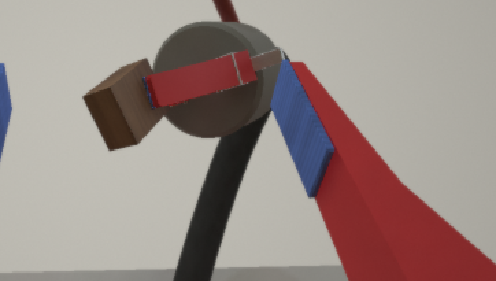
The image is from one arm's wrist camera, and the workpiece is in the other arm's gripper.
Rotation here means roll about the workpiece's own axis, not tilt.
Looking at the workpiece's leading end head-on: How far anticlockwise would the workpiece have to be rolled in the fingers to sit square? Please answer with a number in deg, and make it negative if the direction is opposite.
0
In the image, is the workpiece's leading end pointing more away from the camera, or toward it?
toward
